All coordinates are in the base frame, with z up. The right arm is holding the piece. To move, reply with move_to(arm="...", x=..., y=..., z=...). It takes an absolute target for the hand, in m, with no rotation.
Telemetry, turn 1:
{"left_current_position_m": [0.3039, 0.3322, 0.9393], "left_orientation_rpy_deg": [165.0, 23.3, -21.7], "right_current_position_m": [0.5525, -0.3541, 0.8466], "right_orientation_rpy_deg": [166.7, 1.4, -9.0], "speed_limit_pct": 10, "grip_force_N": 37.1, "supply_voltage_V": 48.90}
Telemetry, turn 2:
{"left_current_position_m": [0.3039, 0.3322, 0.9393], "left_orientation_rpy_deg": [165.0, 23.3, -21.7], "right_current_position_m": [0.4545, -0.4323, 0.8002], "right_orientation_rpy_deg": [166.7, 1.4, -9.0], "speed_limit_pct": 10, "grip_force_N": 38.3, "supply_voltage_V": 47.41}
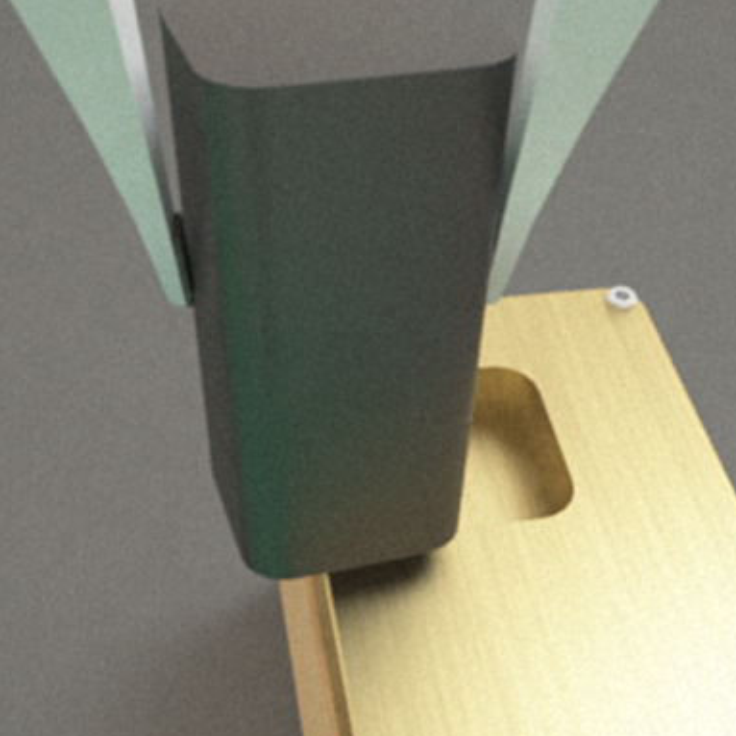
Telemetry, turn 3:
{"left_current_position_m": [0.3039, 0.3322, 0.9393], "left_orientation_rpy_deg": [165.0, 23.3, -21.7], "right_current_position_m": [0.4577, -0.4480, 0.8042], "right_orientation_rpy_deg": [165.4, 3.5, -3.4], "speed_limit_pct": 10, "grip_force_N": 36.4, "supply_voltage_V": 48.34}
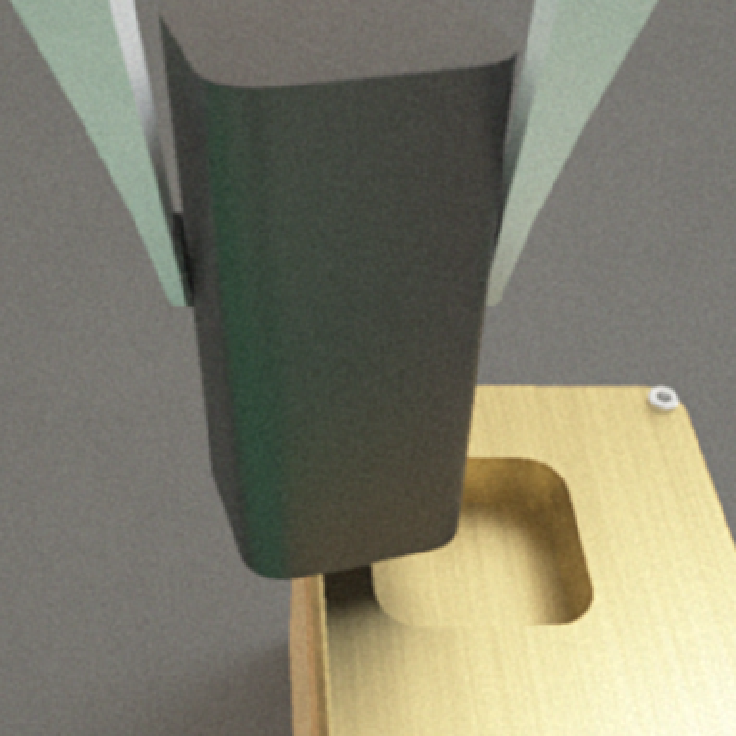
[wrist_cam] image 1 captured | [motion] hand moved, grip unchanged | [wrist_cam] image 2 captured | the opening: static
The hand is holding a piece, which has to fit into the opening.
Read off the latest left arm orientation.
[165.0, 23.3, -21.7]

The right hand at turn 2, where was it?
[0.4545, -0.4323, 0.8002]
